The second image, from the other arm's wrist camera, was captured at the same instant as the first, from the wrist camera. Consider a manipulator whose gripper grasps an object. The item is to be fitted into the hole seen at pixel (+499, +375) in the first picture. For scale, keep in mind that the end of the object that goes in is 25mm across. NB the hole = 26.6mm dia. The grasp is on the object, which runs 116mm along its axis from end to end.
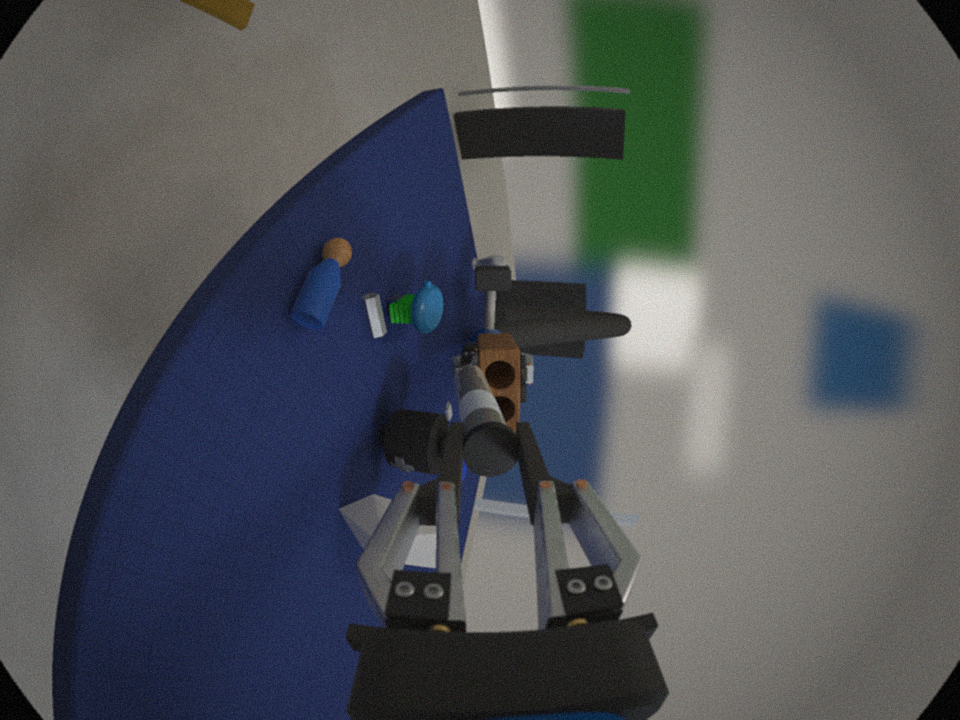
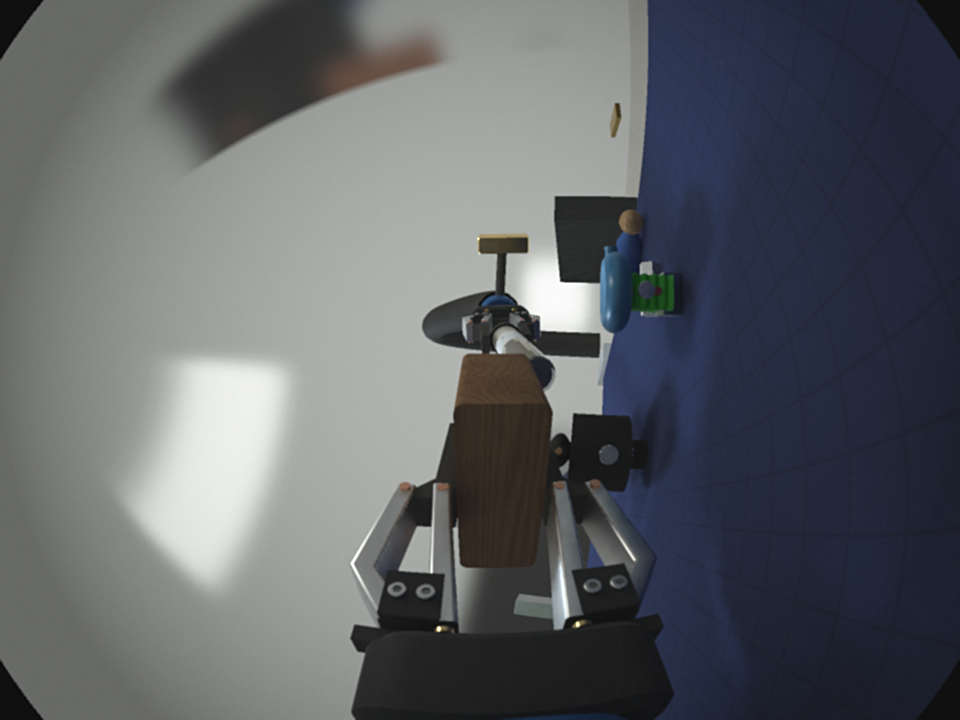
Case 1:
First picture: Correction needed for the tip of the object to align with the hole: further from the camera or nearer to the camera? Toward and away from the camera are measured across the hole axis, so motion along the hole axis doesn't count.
Further
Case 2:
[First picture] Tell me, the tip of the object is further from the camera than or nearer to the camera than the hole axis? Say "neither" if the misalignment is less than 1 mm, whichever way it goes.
Nearer
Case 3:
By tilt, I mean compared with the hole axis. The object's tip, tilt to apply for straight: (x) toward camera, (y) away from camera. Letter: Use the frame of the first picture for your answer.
y
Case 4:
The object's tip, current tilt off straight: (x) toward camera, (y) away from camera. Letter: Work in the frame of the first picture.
x
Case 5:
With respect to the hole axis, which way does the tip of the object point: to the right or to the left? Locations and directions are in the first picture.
Left
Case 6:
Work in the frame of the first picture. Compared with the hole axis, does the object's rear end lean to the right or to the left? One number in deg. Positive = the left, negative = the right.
-6
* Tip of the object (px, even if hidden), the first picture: (469, 378)
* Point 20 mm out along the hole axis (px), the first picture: (501, 382)
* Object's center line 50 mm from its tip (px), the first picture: (476, 402)
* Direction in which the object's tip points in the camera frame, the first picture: [-0.13, -0.28, 0.95]
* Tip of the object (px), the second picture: (536, 376)
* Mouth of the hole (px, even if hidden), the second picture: (495, 393)
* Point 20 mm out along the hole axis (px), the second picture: (493, 381)
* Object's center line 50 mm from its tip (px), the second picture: (520, 355)
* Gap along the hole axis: 18.8 mm
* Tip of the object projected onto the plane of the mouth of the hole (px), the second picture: (541, 386)
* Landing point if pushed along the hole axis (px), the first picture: (469, 372)
